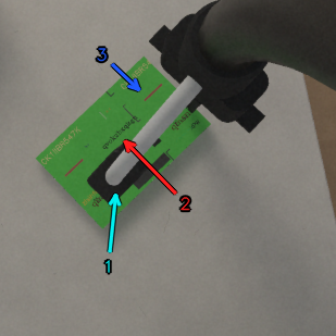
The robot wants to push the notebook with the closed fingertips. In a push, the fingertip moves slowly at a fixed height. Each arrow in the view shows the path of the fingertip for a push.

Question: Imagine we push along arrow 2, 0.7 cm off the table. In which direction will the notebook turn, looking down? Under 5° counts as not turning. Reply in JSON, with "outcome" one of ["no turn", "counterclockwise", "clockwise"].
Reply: {"outcome": "no turn"}
